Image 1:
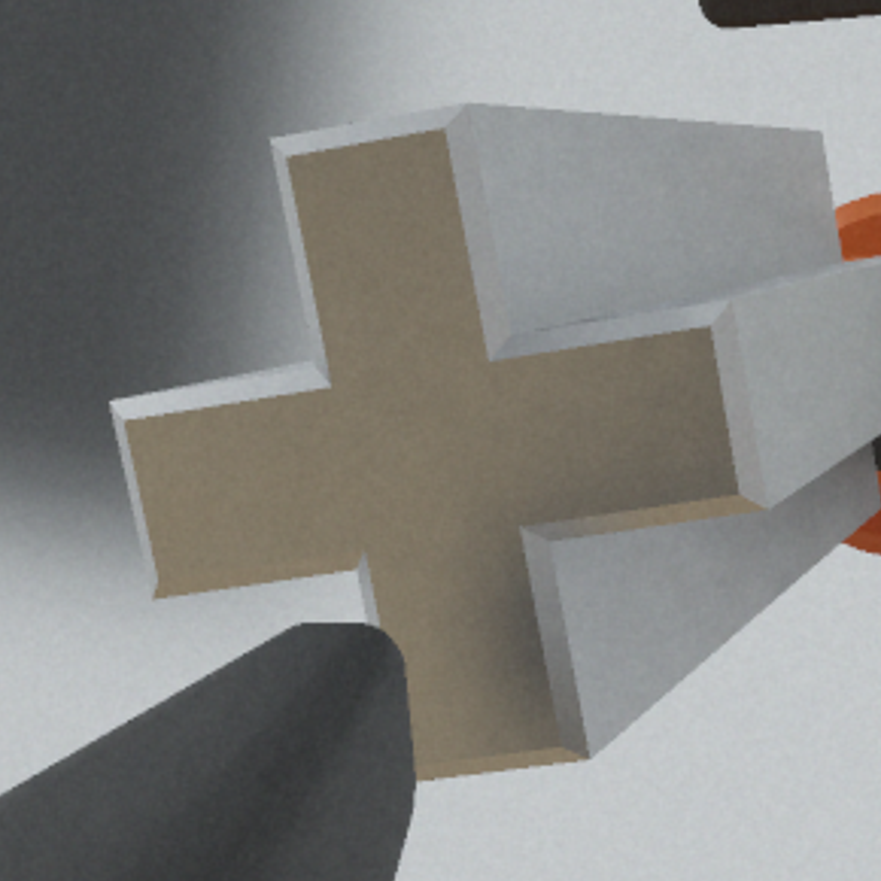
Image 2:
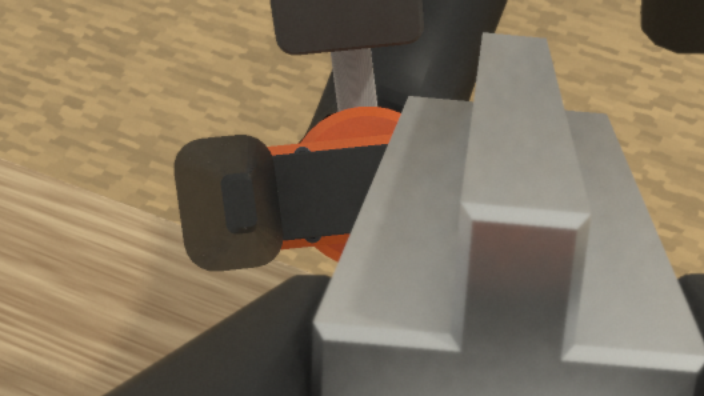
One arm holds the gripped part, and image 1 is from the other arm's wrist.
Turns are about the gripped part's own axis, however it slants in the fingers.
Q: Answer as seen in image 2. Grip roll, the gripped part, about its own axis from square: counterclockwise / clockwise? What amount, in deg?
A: clockwise, 5°
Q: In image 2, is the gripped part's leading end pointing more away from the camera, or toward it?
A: away
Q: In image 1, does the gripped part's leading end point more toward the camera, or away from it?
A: toward
